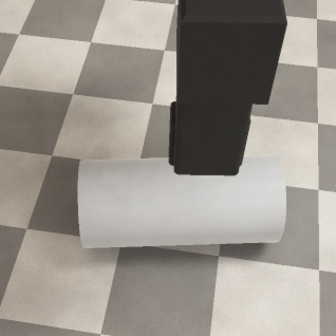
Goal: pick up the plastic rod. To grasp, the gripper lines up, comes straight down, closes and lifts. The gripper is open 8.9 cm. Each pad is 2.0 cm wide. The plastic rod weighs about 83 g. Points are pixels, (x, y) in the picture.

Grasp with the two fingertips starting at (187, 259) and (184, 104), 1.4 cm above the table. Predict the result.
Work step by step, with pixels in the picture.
Way in: clear.
The fingers overlap it by 2.4 cm from their tips.
Width at the pads: 3.7 cm
Once gripped, the pads press on it head-on.
Weight: about 83 g
Center of mass: (179, 201), 0.3 cm horizontally from the middle of where it's gripped
The pads can hold that.
Answer: It's held firmly, and lifts cleanly.
